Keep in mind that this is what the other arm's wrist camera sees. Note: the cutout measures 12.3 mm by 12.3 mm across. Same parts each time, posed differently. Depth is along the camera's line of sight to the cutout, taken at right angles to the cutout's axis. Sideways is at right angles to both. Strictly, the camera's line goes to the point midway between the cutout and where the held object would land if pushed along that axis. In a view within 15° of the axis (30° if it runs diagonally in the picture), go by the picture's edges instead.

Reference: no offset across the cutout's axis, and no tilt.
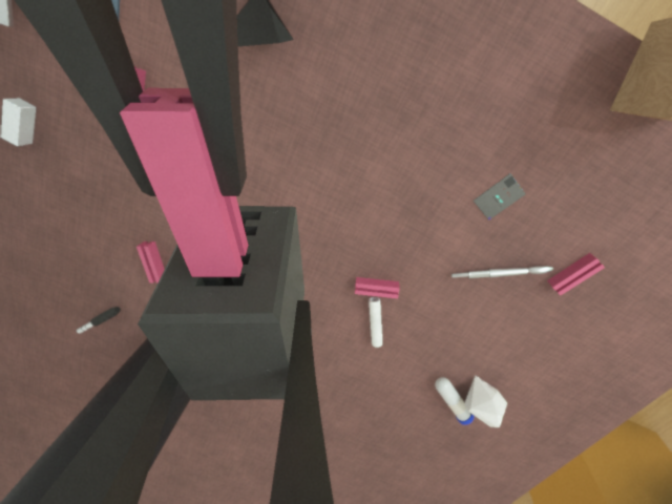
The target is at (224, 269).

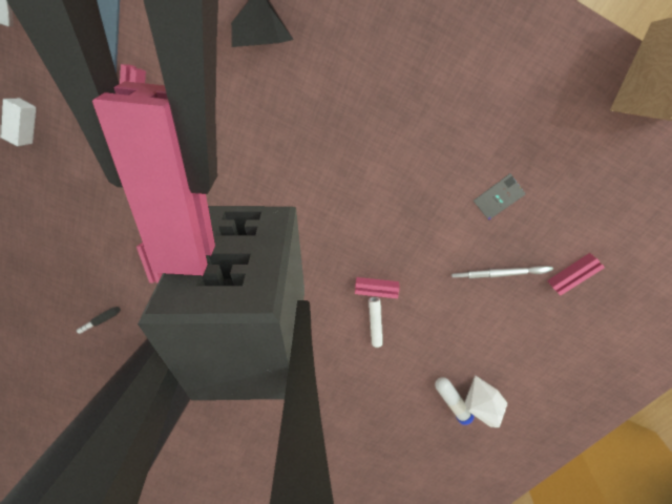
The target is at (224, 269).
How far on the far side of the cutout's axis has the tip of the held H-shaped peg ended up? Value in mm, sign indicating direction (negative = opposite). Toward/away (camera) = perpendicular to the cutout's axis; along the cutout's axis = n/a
+4.8
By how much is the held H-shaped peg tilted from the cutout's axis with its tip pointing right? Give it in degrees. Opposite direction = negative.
-6.2
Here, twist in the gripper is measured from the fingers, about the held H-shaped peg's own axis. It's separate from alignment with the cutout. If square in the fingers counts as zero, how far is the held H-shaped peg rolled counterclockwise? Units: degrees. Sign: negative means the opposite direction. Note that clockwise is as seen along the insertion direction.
0.0
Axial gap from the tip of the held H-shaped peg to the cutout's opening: 3.6 mm

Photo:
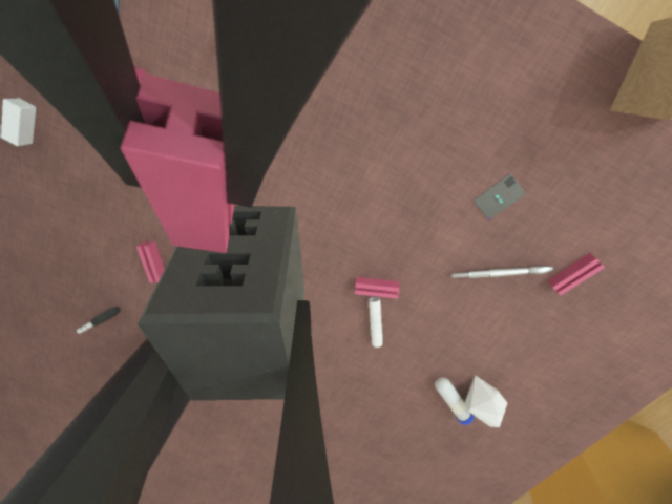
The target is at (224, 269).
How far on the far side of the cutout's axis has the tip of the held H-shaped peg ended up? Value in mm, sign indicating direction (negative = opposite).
+1.3
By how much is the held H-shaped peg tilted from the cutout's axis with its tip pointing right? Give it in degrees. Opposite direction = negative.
-2.6
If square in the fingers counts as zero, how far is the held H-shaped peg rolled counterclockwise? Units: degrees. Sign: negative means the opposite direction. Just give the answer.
0.0
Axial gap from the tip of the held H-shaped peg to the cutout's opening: 14.5 mm

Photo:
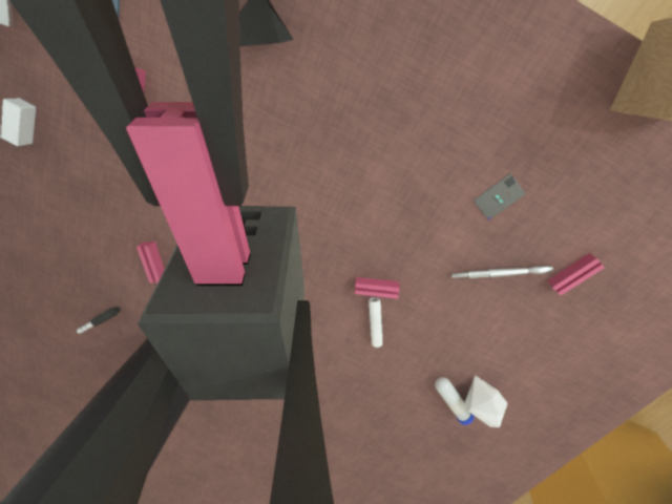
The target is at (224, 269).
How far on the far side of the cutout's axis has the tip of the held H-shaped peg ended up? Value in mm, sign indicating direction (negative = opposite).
0.0
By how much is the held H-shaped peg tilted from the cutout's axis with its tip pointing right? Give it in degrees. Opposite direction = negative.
0.0
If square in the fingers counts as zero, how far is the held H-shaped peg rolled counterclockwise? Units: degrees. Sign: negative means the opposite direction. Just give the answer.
0.0
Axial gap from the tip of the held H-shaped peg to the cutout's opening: 0.6 mm

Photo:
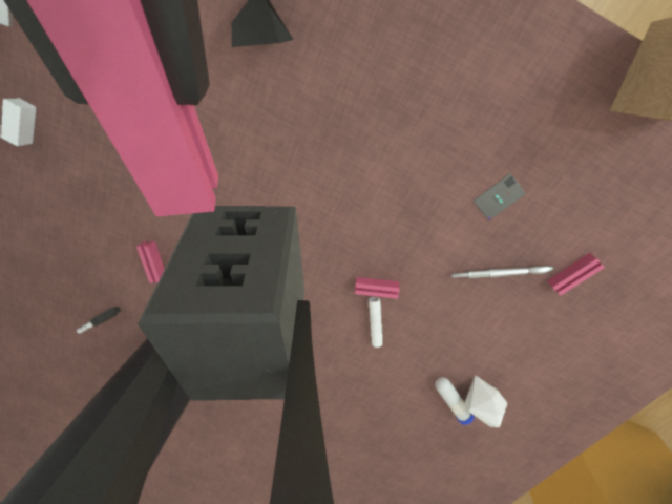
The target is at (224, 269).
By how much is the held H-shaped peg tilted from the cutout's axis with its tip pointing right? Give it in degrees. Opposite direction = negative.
+3.7
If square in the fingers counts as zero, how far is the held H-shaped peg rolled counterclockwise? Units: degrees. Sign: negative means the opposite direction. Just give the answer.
+7.5
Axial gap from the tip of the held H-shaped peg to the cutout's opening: 24.0 mm

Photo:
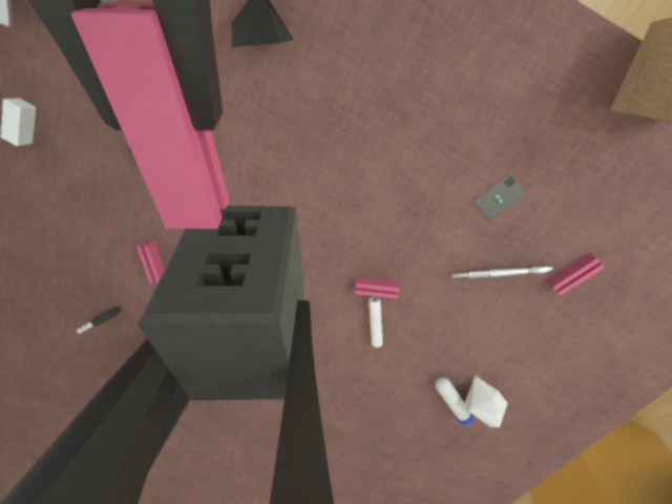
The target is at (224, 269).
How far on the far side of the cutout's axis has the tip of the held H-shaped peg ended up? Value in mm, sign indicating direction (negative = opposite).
+4.2
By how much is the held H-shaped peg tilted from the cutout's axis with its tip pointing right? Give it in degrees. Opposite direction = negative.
-0.3
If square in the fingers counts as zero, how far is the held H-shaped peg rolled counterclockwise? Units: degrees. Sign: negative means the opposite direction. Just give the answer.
0.0
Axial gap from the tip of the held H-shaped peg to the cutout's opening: 16.5 mm

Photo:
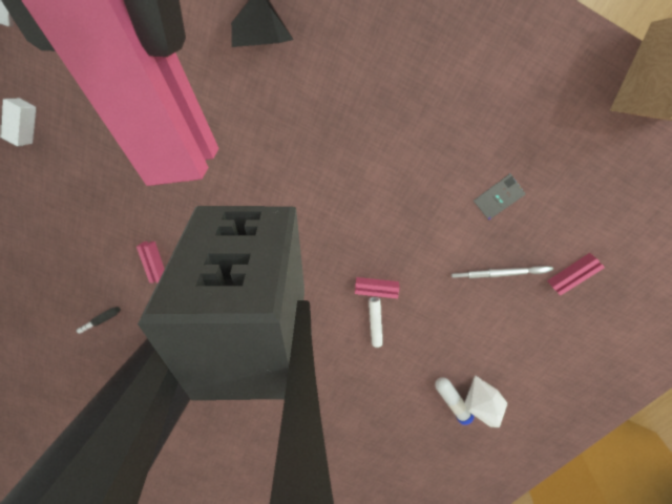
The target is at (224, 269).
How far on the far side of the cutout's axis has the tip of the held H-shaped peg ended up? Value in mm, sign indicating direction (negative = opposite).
+1.1
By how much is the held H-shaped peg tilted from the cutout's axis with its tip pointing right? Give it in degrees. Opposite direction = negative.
+9.2
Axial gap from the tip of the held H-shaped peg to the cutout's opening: 31.0 mm

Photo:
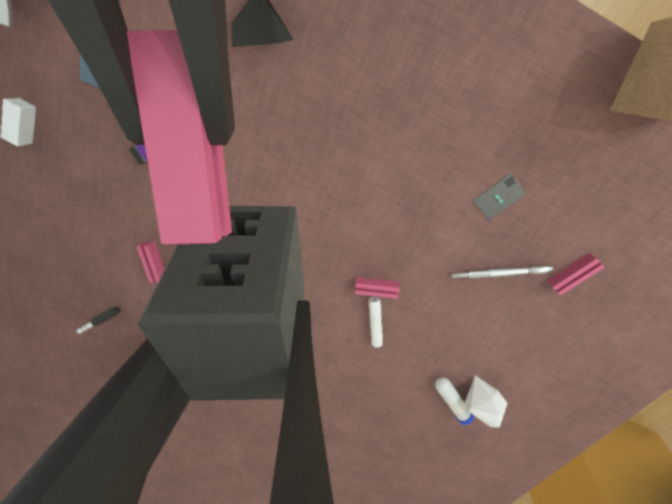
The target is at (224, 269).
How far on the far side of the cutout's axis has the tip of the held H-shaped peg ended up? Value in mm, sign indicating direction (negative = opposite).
-2.0
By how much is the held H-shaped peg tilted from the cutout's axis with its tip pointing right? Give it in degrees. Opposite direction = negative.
-11.3
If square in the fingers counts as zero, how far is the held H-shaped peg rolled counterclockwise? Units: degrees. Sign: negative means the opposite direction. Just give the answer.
-0.4
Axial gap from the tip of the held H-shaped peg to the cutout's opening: 14.1 mm
